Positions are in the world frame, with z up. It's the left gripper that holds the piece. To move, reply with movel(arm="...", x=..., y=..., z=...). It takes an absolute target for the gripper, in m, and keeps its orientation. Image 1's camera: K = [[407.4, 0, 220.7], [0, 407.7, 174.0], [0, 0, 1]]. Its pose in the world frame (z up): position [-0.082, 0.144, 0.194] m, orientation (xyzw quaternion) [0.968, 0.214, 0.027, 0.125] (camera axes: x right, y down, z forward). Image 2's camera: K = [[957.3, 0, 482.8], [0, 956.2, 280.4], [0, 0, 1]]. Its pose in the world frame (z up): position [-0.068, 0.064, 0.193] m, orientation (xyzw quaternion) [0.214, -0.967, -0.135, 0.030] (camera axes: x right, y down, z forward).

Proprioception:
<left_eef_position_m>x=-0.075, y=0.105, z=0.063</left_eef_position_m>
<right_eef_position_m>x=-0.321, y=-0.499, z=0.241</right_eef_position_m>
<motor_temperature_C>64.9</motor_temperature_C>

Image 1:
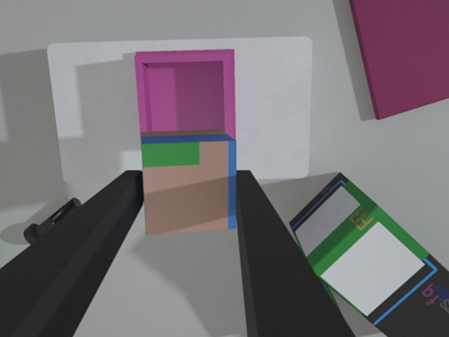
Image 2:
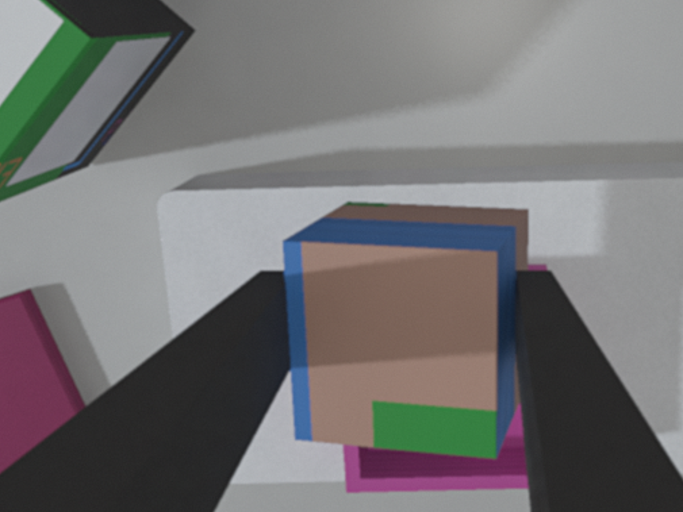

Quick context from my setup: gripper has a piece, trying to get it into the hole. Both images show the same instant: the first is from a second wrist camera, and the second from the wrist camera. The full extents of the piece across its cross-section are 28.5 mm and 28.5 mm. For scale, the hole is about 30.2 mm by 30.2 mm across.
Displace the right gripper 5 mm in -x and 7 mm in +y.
movel(arm="right", x=-0.326, y=-0.492, z=0.241)
